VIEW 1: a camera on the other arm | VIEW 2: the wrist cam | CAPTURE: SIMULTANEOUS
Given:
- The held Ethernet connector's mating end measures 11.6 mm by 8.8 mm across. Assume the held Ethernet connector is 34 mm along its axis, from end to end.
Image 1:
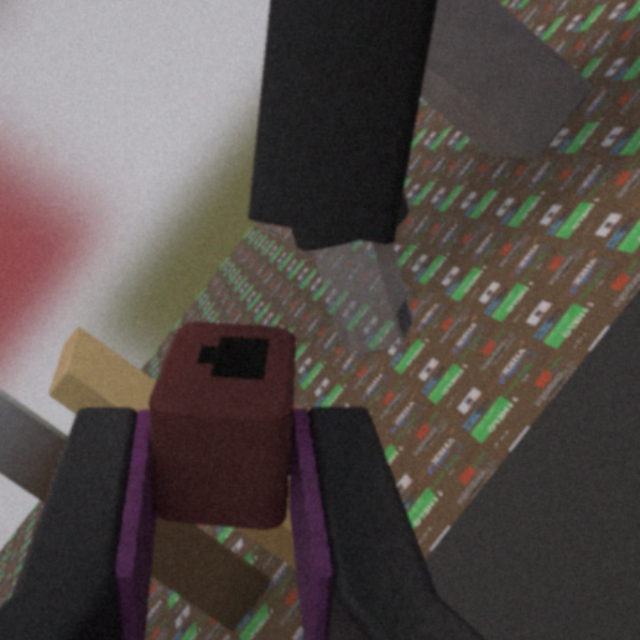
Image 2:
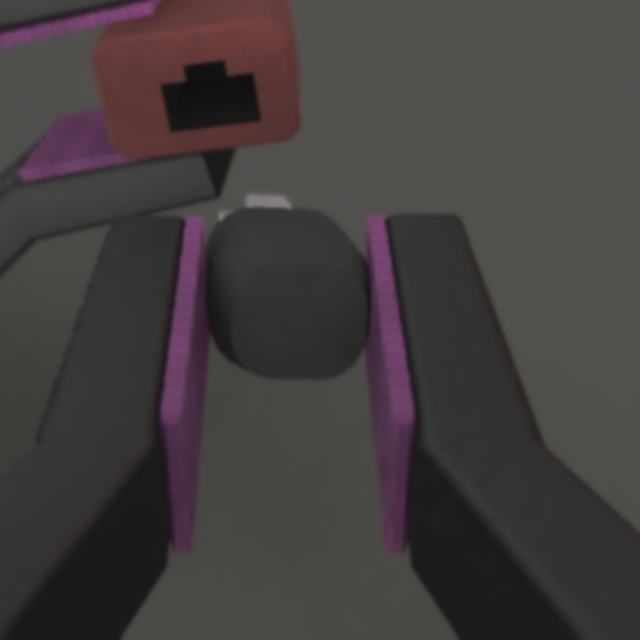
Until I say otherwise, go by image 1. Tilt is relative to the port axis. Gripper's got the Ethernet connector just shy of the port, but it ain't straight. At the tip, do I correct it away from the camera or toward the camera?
Away

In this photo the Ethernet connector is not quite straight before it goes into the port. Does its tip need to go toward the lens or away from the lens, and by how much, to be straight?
Away from the lens, 11°

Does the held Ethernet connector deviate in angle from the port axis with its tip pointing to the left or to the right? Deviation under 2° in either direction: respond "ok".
right

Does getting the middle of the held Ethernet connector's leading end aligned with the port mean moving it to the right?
no

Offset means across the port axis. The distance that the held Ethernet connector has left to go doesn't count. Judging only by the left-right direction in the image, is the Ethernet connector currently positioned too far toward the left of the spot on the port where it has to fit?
No

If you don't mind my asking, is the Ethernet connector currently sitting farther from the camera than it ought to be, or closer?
farther

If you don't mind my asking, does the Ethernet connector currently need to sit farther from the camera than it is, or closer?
closer

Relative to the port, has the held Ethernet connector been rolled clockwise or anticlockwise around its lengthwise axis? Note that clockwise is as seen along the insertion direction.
clockwise

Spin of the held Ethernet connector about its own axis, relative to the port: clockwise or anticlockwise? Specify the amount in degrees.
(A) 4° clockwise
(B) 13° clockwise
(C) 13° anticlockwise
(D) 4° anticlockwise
B
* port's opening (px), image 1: [241, 356]
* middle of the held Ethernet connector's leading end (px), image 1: [384, 338]
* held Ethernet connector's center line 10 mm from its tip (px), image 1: [364, 268]
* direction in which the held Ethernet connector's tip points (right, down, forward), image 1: [0.29, 0.95, 0.08]
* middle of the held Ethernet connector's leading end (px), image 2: [262, 236]
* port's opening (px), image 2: [211, 102]
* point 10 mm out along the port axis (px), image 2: [204, 140]
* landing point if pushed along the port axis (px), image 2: [263, 227]
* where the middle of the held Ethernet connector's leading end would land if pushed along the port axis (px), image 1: [383, 353]
